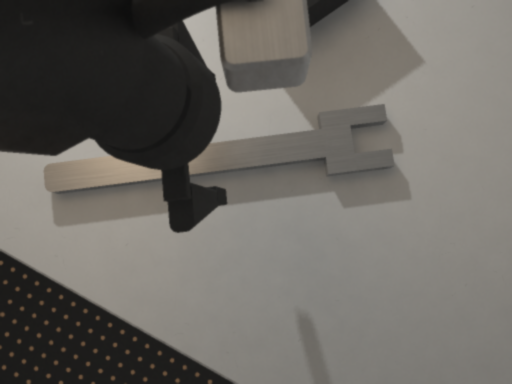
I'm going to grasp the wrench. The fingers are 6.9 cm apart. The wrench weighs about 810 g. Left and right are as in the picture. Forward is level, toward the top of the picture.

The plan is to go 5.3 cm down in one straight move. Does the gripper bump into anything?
No.
